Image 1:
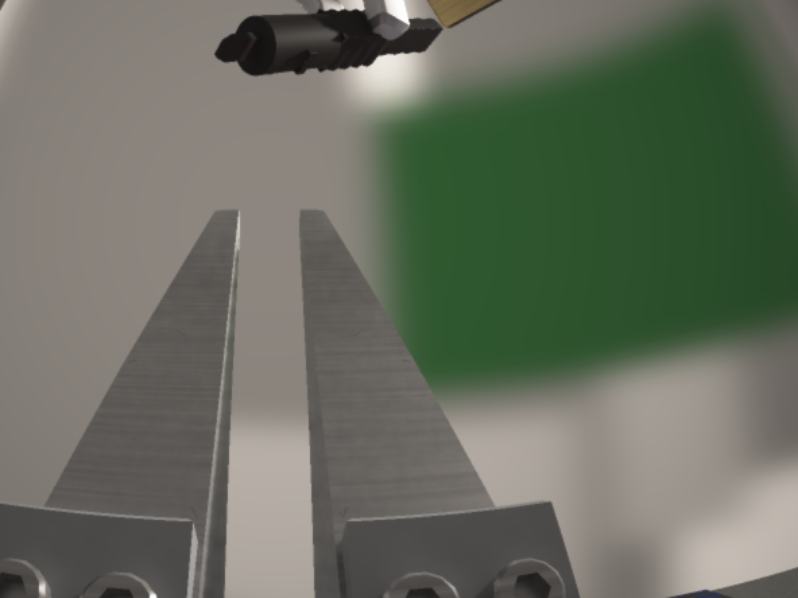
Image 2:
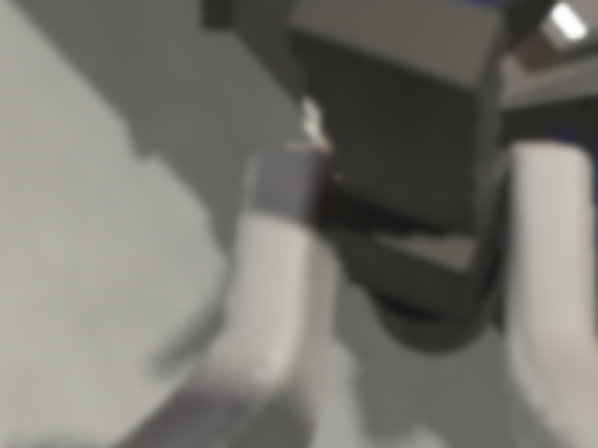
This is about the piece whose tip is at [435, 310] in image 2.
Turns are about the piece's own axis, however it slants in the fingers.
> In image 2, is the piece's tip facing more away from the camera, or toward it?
Away

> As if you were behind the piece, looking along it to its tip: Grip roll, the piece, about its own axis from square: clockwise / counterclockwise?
Clockwise

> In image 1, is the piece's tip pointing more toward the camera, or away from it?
Toward
